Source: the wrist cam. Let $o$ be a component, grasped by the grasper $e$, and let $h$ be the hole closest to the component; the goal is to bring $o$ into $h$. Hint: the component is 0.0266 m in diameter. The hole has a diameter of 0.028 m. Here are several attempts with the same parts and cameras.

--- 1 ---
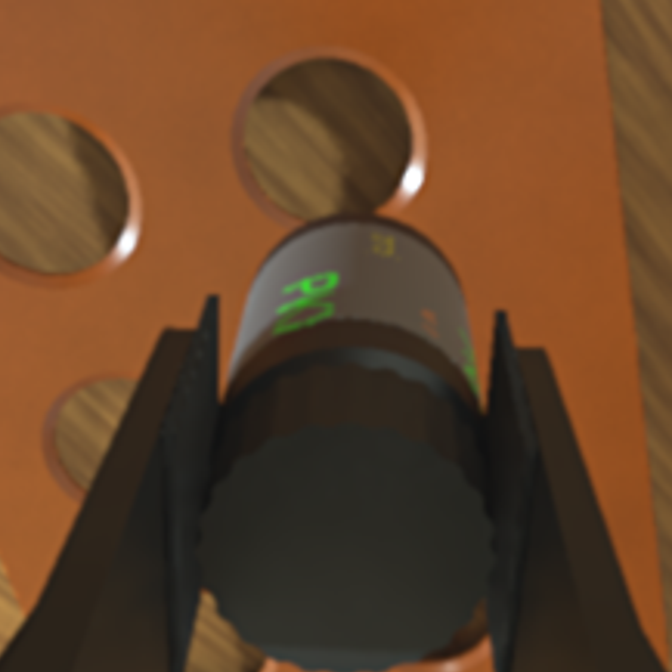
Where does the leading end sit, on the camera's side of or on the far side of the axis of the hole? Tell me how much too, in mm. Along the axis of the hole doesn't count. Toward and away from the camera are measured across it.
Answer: far side, 2.1 mm
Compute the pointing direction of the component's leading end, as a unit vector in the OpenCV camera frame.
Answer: [-0.05, -0.48, 0.87]

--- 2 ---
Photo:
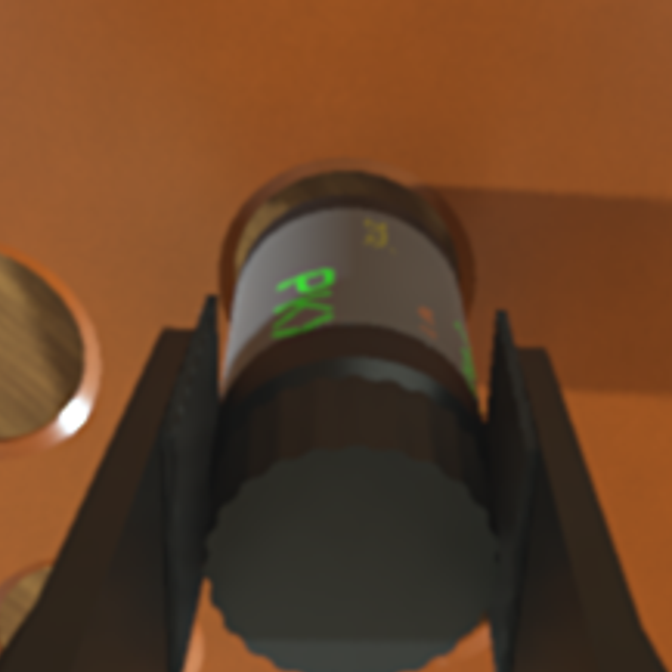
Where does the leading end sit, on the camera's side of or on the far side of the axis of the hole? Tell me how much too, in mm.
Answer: 0.0 mm
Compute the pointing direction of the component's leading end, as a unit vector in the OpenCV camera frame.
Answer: [-0.07, -0.55, 0.83]

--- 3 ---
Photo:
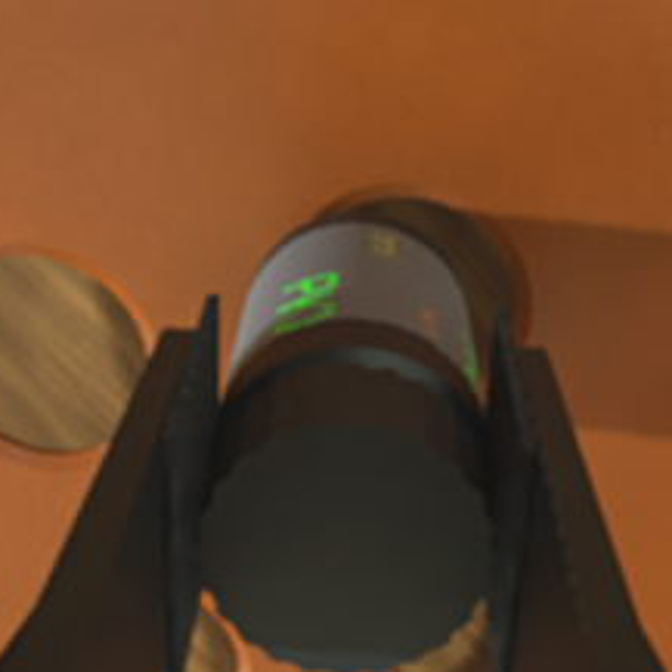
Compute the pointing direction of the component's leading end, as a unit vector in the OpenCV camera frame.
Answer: [-0.05, -0.48, 0.87]

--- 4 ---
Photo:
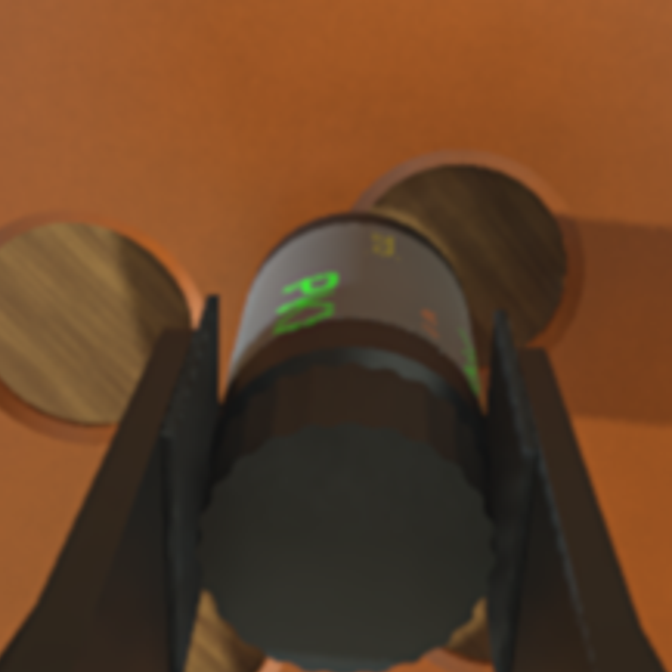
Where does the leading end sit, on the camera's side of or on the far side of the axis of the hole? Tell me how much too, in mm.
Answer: far side, 2.2 mm
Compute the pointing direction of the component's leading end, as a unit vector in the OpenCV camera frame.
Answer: [-0.05, -0.48, 0.87]

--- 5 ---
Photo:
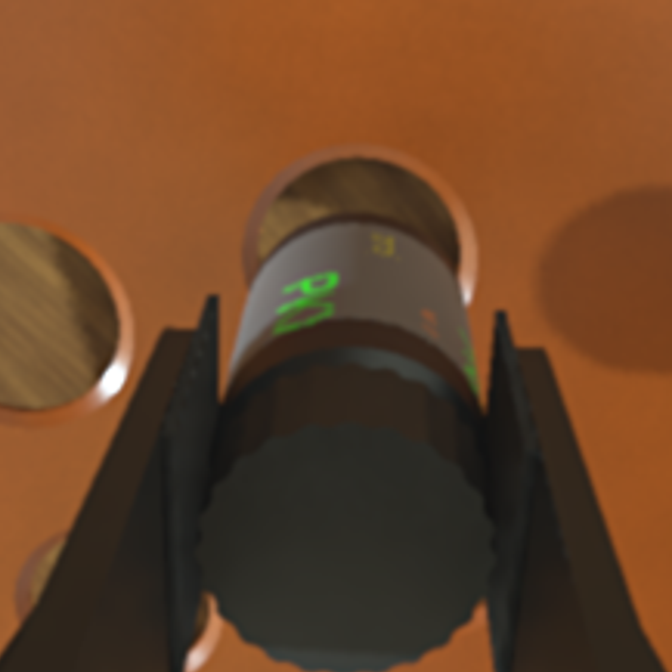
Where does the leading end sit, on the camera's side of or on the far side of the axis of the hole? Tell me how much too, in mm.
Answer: 0.0 mm
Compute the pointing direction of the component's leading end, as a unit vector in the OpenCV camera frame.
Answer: [-0.05, -0.48, 0.87]
